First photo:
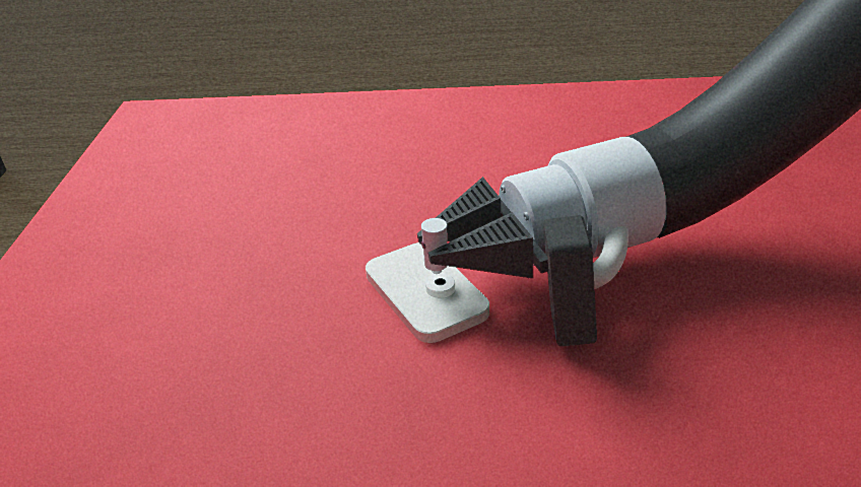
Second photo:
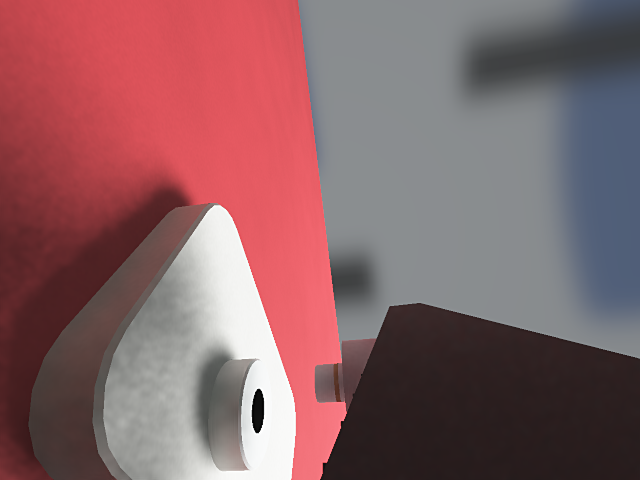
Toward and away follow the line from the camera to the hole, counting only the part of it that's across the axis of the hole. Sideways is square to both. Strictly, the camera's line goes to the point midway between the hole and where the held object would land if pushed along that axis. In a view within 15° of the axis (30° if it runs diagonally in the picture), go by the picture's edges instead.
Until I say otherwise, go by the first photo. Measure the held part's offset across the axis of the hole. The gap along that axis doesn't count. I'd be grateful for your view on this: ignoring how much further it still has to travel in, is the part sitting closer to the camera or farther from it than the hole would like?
closer
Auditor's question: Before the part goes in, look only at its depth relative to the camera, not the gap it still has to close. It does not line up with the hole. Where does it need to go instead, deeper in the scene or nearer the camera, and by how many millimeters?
Deeper in the scene, 3.7 mm
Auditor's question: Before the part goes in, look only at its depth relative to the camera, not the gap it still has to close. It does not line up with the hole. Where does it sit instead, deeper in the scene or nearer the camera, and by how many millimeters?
Nearer the camera, 3.7 mm
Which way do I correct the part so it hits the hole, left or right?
right
